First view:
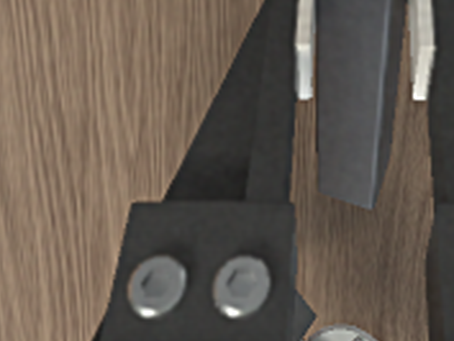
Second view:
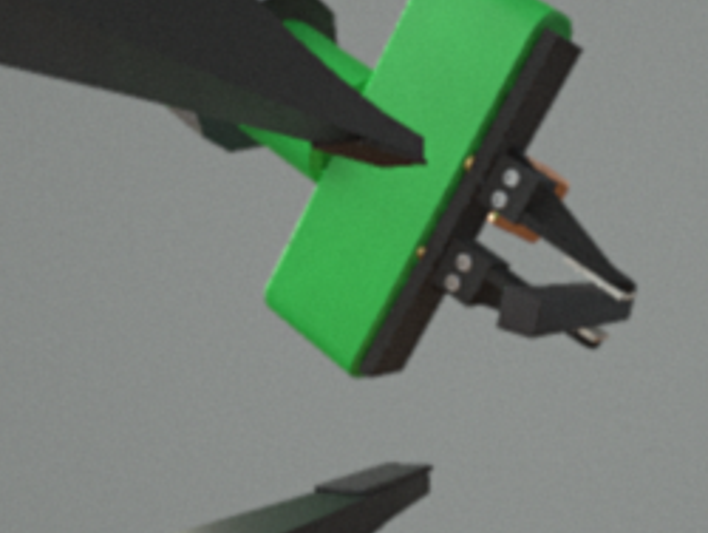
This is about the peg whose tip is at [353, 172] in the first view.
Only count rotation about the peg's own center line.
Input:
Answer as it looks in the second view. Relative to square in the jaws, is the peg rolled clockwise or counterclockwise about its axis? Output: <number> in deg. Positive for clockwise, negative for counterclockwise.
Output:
-18
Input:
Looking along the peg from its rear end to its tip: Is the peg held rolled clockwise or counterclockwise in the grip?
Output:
clockwise
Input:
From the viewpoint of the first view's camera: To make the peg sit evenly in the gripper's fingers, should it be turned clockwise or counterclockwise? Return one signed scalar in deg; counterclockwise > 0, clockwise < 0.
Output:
+18
